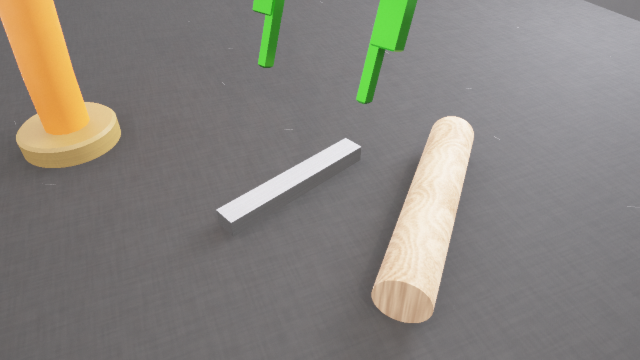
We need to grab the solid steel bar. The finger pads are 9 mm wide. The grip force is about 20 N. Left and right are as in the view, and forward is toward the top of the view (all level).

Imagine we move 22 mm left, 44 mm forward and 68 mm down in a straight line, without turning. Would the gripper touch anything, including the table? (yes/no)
no
